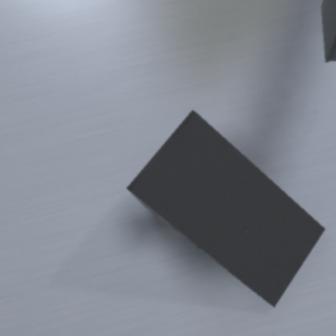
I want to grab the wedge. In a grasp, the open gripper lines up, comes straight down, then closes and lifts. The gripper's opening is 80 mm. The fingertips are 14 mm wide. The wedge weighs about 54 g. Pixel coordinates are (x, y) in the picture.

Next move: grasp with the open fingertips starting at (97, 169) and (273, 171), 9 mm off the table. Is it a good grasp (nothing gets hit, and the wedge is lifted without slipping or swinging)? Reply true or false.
false
